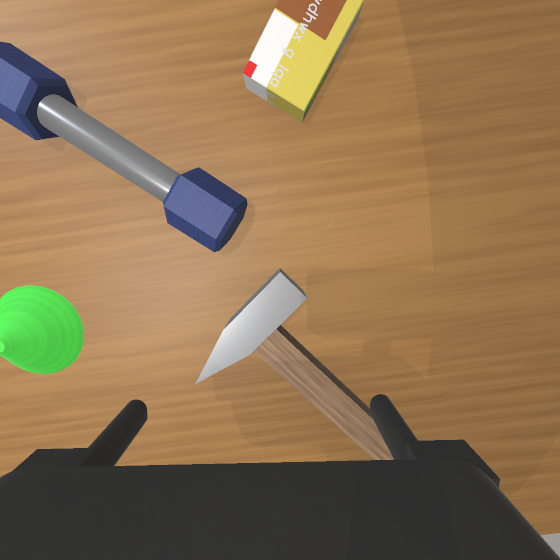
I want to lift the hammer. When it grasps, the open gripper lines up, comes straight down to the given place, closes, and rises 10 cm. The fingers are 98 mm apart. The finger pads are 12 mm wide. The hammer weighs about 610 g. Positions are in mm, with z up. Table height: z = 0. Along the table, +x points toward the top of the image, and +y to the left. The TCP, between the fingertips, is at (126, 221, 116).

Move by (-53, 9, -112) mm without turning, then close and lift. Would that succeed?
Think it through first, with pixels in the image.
Open fingertips: (202, 384) and (313, 382)
Their height above the table: 4 mm
Way in: a finger hits the hammer at (319, 398).
Answer: No.

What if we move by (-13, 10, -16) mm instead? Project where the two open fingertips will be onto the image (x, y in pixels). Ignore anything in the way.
(145, 414) and (337, 410)

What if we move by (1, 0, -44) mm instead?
(183, 363) and (344, 359)

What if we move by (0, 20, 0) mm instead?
(102, 410) and (323, 406)

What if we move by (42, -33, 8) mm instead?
(214, 324) and (464, 319)

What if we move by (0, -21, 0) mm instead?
(195, 410) and (415, 405)

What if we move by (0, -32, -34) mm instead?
(234, 372) and (405, 368)

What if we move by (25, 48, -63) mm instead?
(118, 314) and (267, 311)

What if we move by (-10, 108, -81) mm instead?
(55, 354) and (186, 351)
